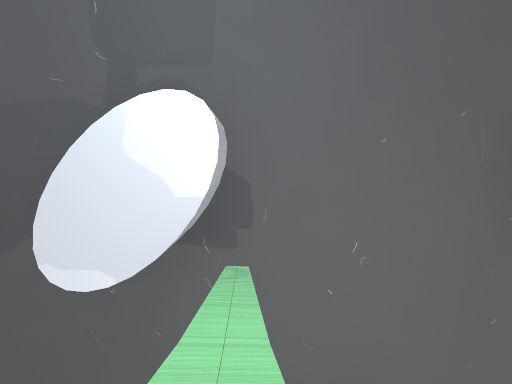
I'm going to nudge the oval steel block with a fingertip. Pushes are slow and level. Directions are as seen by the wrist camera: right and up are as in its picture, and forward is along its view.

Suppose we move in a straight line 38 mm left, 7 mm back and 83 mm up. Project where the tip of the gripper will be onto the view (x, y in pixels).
[158, 104]

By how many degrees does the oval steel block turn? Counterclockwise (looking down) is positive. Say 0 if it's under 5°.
43

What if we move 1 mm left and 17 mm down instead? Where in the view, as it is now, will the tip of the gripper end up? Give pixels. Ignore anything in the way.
[235, 304]

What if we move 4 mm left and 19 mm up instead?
[229, 235]

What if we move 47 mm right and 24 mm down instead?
[329, 316]

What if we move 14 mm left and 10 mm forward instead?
[214, 265]
